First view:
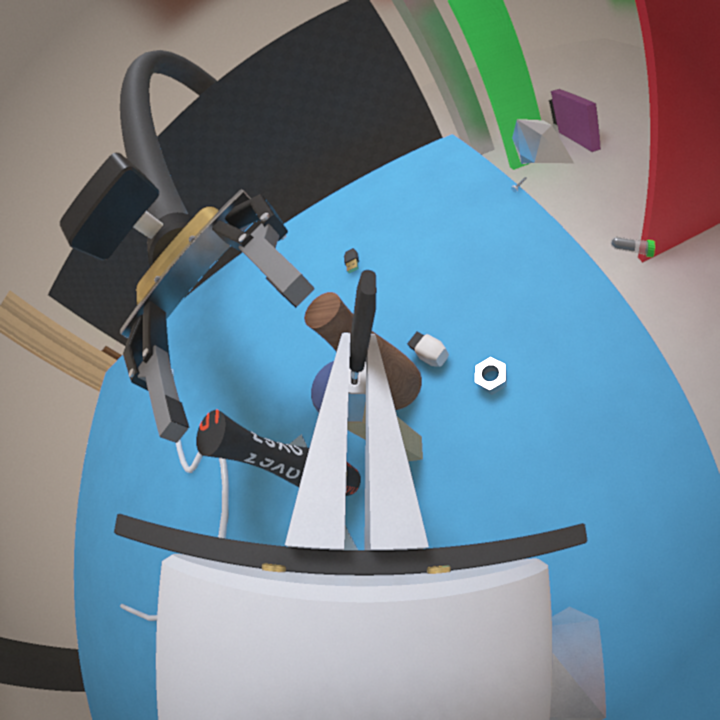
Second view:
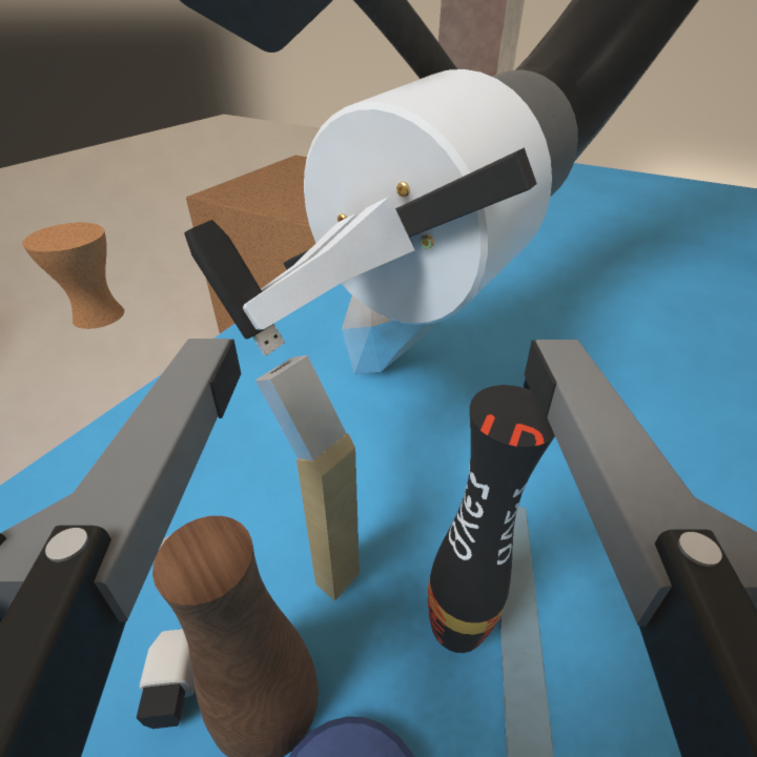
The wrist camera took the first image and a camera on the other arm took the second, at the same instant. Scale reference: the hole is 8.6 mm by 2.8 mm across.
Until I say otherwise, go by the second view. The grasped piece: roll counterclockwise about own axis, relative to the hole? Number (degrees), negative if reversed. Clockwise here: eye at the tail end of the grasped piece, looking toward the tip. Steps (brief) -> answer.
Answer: Across its tip, its midline runs from [264, 356] to [284, 342]
Matched to the hole, that would run from [264, 356] to [284, 342]
So it's rolled about 0°
So: 0
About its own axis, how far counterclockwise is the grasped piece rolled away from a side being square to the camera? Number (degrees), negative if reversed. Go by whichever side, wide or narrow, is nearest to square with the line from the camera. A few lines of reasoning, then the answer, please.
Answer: Across its tip, its midline runs from [264, 356] to [284, 342]
Square to the camera, that would run from [263, 356] to [286, 342]
So it's rolled about 28° counterclockwise
So: 28
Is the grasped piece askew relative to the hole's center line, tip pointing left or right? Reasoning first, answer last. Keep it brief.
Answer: Tip at [275, 349]
30 mm back along its center line: [219, 259]
If it were straight, that would be at [226, 256]
The difference has a component of 8.2 px left
At about 3.56 px/mm, that's 8.2 / 3.56 = 2.3 mm
Its tail end leans asin(2.3 / 30) = 4° that way, so its tip points right
So: Right
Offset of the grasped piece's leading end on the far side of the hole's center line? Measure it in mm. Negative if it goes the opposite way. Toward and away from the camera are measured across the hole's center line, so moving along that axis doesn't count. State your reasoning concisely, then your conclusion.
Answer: The second view: tip at [275, 349], hole at [281, 367]
The first view: tip at [354, 369], hole at [354, 374]
Let g be the gap along the axis, d the offset away from the second view's camera, and s the offset to the right in the second view
s ≈ 0.8 mm
In the second view it looks 5.6 mm out along the axis: 0.98 g + 0.18 d = 5.6
In the first view it looks 0.0 mm across the axis (right is positive): 0.9 d - 0.43 s = 0.0
Solving: g = 5.6 mm, d = 0.4 mm
So: 0.4
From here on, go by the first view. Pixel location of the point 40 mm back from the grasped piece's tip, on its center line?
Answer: [368, 282]
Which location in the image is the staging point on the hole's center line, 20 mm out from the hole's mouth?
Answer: [357, 344]
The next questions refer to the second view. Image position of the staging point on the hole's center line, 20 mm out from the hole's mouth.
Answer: [250, 307]
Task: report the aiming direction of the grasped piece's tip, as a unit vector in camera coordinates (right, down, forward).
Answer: [0.47, 0.84, 0.29]
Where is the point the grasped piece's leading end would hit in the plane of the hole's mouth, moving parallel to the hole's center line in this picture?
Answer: [283, 365]
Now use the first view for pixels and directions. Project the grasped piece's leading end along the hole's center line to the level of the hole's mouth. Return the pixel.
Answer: [354, 376]
